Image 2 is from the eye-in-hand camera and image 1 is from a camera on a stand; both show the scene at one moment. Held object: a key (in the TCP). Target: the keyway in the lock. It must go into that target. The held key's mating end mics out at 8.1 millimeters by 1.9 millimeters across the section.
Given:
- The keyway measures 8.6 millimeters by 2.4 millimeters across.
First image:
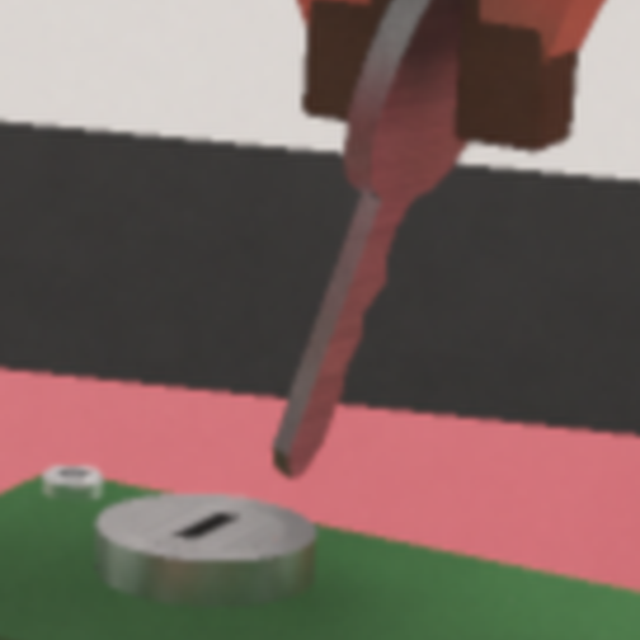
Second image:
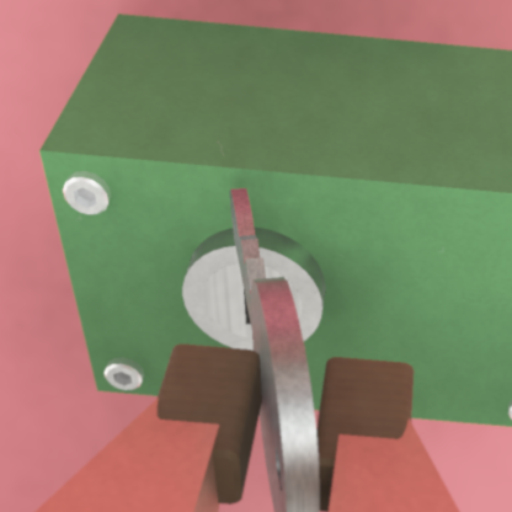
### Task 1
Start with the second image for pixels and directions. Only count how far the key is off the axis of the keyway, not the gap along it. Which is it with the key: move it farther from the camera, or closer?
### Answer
Move it farther from the camera, 17 mm.

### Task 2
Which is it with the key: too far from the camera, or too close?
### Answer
Too close to the camera, 17 mm.
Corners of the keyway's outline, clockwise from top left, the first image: (172, 535), (218, 512), (241, 517), (194, 540)
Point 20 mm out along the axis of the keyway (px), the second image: (228, 404)
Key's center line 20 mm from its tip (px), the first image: (360, 276)
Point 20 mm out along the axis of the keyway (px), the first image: (217, 307)
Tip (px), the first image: (289, 473)

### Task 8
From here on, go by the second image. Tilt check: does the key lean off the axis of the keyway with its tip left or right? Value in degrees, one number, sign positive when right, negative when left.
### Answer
-14
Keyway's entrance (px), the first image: (207, 526)
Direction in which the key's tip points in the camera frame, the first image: [-0.31, 0.82, 0.49]
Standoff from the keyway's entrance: 1 mm
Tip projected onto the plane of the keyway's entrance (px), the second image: (238, 197)
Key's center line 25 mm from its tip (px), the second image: (262, 317)
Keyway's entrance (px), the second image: (252, 302)

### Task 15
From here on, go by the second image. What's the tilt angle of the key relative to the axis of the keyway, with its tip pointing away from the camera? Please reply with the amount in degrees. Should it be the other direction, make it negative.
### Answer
8

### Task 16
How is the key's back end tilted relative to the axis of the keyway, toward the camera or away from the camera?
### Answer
Toward
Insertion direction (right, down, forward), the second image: [0.05, -0.74, 0.68]

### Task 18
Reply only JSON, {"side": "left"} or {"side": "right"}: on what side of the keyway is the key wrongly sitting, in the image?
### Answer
{"side": "left"}

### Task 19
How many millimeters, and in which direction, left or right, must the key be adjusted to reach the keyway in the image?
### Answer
5 mm, right
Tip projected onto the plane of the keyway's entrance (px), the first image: (288, 478)
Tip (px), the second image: (237, 199)
